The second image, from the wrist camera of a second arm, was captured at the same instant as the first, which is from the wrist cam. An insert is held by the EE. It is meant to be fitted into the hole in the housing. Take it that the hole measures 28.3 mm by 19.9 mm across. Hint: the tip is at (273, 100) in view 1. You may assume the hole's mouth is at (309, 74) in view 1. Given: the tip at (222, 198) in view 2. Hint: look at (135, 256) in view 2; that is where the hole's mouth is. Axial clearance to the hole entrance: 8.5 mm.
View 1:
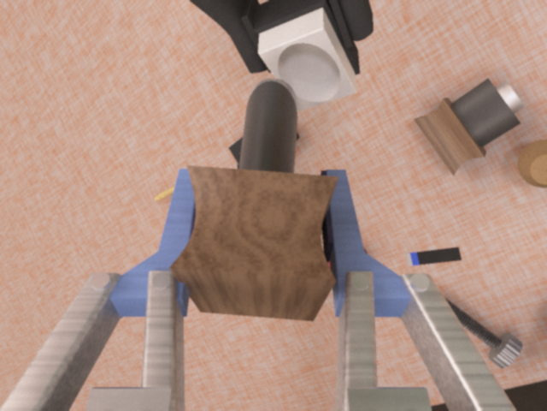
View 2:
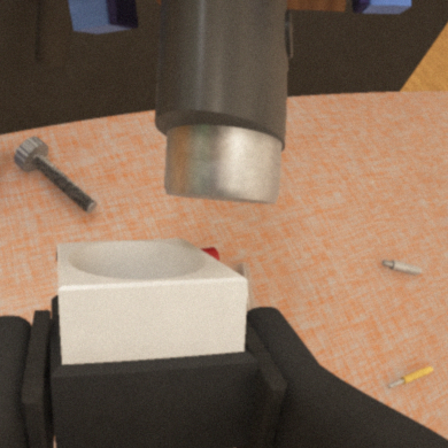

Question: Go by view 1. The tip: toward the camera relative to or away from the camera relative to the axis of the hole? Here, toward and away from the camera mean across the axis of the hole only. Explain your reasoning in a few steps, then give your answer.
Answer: View 1: tip at (273, 100), hole at (309, 74)
View 2: tip at (222, 198), hole at (135, 256)
Let g be the gap along the axis, d the offset away from view 1's camera, and s the offset to the right in view 1
s ≈ -12.2 mm
In view 1 it looks 8.1 mm out along the axis: 0.7 g + 0.72 d + 0.04 s = 8.1
In view 2 it looks 8.3 mm out along the axis: 0.98 g + 0.19 d + 0.06 s = 8.3
Solving: g = 8.5 mm, d = 3.7 mm
Final answer: away
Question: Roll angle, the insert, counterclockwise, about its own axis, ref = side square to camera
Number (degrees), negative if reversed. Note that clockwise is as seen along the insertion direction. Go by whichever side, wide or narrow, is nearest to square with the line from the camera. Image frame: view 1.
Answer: 2
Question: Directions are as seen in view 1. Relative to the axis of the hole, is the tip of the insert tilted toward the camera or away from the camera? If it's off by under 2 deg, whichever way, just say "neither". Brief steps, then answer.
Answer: If it were straight, the insert would be seen about 47° from end-on
It's seen about 54° from end-on
Its tail end leans 54 - 47 = 7° away from the camera, so its tip points toward the camera
Final answer: toward
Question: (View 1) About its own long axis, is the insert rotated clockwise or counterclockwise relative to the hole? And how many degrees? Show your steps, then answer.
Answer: Across its tip, its midline runs from (250, 98) to (296, 102)
Matched to the hole, that would run from (253, 105) to (293, 95)
So it's rolled about 29° clockwise
Final answer: clockwise, 29 deg
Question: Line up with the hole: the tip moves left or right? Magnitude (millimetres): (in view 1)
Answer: right, 12.2 mm
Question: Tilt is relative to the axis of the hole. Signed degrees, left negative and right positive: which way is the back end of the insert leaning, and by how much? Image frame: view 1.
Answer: -3°
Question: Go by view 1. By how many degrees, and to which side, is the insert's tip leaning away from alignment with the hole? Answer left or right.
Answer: 3 degrees, right
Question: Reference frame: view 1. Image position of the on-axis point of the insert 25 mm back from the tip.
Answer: (267, 165)
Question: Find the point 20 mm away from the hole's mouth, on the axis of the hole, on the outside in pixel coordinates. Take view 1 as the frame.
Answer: (310, 119)
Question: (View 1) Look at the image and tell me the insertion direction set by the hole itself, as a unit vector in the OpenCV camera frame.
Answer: [0.03, -0.86, 0.50]
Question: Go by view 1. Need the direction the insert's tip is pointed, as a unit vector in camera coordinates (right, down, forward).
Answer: [0.08, -0.91, 0.40]
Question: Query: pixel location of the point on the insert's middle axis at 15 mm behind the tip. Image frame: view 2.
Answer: (227, 98)
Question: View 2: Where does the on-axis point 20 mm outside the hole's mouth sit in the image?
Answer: (132, 119)
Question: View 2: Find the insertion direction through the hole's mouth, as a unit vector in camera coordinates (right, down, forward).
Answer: [0.02, 0.97, 0.23]
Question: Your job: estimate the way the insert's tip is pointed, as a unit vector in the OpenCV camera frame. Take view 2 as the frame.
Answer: [-0.06, 0.99, 0.14]
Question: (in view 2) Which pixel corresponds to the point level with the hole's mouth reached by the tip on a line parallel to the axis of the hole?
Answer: (221, 256)
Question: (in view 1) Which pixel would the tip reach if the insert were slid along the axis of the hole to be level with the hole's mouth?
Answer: (274, 82)
